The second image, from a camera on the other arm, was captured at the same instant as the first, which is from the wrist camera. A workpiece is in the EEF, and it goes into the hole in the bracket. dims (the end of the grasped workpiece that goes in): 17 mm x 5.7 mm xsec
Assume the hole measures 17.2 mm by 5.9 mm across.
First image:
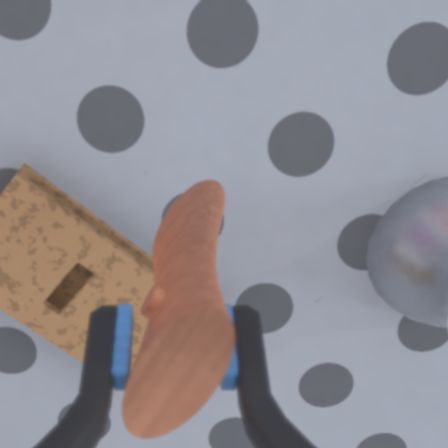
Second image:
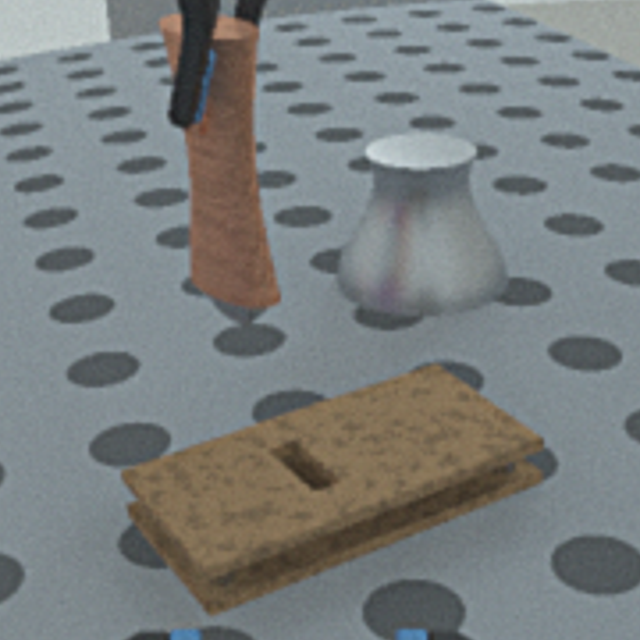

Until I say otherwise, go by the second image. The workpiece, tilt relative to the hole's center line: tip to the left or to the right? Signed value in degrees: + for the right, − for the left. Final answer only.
1

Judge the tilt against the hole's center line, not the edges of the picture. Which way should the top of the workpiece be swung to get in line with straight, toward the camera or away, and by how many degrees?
Away from the camera, 3°

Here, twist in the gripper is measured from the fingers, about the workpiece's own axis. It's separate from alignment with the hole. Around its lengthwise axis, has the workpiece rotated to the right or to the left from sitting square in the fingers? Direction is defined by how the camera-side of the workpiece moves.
Left

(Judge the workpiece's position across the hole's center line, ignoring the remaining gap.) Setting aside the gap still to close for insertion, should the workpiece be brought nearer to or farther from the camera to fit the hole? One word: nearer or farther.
nearer

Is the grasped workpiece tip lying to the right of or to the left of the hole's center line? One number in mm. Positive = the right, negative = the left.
-11.0

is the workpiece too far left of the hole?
yes

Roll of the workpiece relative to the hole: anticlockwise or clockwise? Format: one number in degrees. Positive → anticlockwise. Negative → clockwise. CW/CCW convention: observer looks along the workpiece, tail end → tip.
11

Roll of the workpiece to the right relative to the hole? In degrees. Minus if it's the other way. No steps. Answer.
11
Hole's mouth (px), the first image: (68, 289)
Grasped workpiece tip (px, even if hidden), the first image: (189, 215)
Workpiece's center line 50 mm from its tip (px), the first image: (180, 324)
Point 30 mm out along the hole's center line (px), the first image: (47, 350)
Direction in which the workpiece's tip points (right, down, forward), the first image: [0.05, -0.43, 0.90]
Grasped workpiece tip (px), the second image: (237, 318)
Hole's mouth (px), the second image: (304, 464)
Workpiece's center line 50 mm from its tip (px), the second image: (214, 97)
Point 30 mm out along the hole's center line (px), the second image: (295, 323)
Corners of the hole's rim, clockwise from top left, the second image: (268, 449), (295, 440), (341, 480), (313, 491)
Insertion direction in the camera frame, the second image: [0.05, 0.80, 0.60]
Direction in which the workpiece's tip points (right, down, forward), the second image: [0.07, 0.77, 0.63]
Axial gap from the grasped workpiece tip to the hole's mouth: 11.3 mm
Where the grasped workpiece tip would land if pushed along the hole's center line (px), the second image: (241, 364)
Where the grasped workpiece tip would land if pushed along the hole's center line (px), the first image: (188, 199)

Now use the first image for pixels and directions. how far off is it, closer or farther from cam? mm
closer, 32.8 mm

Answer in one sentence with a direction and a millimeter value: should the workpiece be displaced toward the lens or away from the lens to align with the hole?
It should be displaced 32.8 mm away from the lens.
